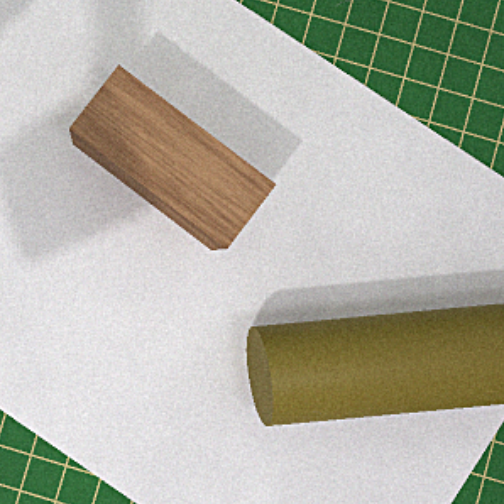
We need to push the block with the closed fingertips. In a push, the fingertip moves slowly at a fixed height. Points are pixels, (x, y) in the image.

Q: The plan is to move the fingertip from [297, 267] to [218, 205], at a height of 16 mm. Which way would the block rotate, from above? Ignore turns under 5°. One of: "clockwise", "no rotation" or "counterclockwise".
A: no rotation
